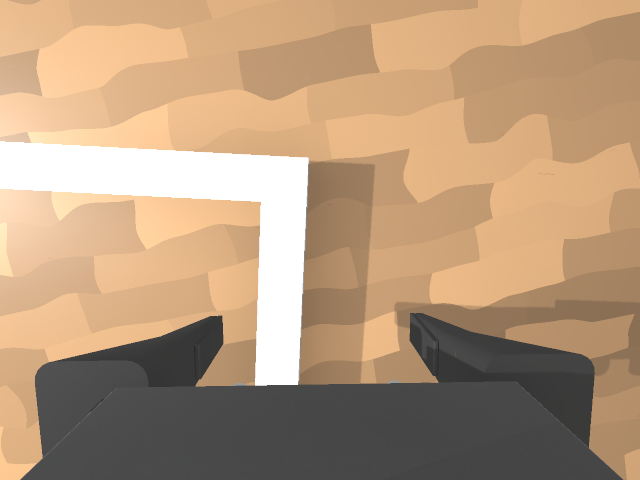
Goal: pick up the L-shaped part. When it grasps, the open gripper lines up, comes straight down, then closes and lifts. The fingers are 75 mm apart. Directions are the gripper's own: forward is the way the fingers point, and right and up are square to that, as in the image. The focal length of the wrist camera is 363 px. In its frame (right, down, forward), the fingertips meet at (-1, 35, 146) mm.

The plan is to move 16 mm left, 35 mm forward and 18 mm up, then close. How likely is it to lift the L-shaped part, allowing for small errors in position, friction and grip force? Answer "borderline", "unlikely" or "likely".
borderline

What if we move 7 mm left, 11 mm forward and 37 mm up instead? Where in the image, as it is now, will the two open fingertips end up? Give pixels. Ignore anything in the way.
(208, 234) and (386, 232)

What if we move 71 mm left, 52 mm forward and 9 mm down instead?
(116, 312) and (254, 310)

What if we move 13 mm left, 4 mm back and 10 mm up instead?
(185, 307) and (378, 305)

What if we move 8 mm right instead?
(243, 328) and (429, 325)

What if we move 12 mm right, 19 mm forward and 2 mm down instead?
(259, 319) and (424, 316)

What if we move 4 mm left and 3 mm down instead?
(214, 336) and (400, 333)

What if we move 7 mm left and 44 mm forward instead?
(232, 299) and (375, 297)
